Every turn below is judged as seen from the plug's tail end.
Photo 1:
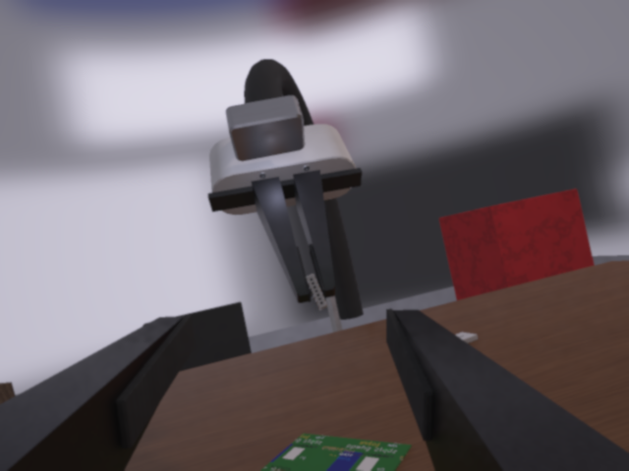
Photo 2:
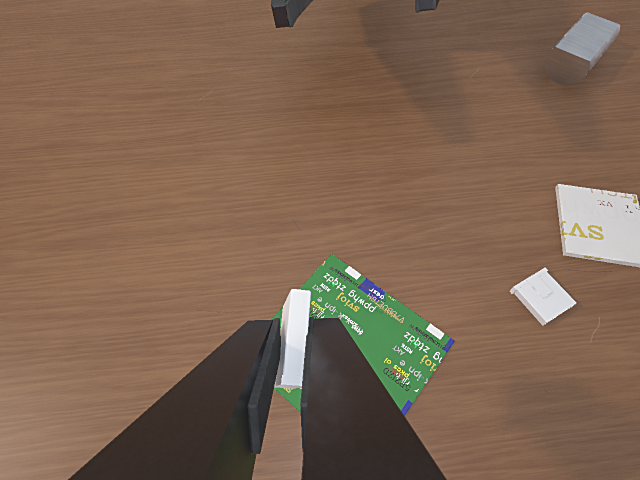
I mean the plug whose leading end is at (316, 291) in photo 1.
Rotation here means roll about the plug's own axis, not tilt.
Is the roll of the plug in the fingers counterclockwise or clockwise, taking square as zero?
Clockwise
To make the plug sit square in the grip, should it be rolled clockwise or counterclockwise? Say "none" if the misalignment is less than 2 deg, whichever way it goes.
Counterclockwise
